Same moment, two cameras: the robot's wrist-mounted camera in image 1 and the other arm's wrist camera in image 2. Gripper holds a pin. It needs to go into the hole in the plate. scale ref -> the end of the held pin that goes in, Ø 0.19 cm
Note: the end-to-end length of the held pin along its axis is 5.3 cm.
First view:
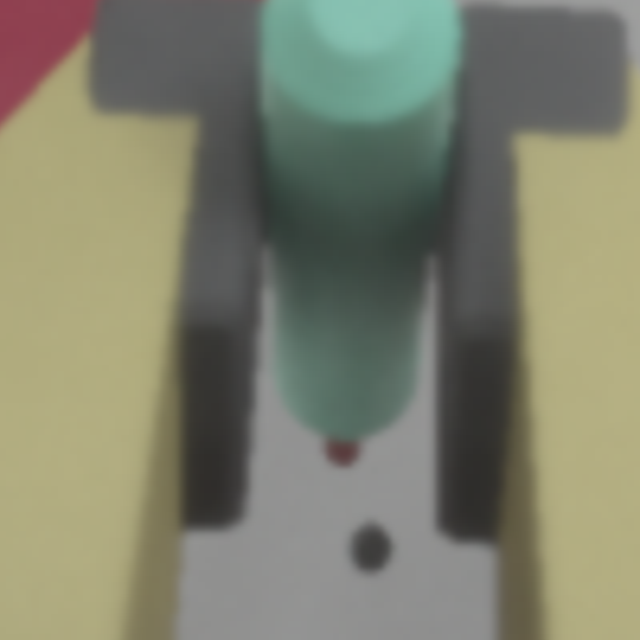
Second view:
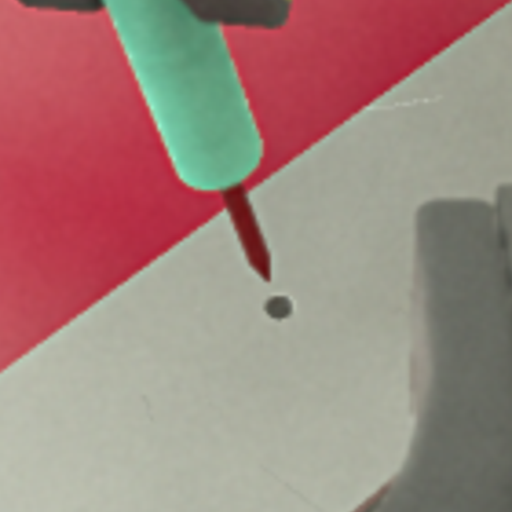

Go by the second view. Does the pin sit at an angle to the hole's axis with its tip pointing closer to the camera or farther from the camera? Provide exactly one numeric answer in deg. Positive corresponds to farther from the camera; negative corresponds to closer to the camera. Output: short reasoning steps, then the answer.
If it were straight, the pin would be seen about 34° from end-on
It's seen about 40° from end-on
Its back end leans 40 - 34 = 6° farther from the camera, so its tip points closer to the camera
=> -6
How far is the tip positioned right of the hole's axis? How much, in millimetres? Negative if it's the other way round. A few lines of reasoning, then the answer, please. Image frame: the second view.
Tip at (268, 281), hole at (279, 306)
Gap along the axis ≈ 7.1 mm
Pushed straight in, it lands at (271, 327)
Its miss has a component of 9.4 px left
Scale that way ≈ 11.63 px/mm
Offset = 9.4 / 11.63 = 0.8 mm
=> -0.8
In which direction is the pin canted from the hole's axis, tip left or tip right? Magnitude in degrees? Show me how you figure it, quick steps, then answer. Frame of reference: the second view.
Tip at (268, 281)
30 mm back along its center line: (163, 15)
If it were straight, that would be at (253, 33)
The difference has a component of 89.1 px left
At about 14.85 px/mm, that's 89.1 / 14.85 = 6.0 mm
Its back end leans asin(6.0 / 30) = 12° that way, so its tip points right
=> Right, 12°
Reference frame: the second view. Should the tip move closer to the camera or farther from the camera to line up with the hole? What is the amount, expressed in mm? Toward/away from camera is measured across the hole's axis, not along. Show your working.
The second view: tip at (268, 281), hole at (279, 306)
The first view: tip at (342, 464), hole at (369, 548)
Let g be the gap along the axis, d the offset away from the second view's camera, and s the offset to the right in the second view
s ≈ -0.8 mm
In the second view it looks 2.1 mm out along the axis: 0.54 g + 0.84 d = 2.1
In the first view it looks 4.0 mm out along the axis: 0.32 g - 0.91 d + 0.27 s = 4.0
Solving: g = 7.2 mm, d = -2.1 mm
=> Farther, 2.1 mm
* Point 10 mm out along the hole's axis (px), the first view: (328, 493)
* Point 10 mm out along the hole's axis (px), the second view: (275, 239)
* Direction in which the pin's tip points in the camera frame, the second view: [0.21, 0.58, 0.79]
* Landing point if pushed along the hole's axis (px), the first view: (370, 504)
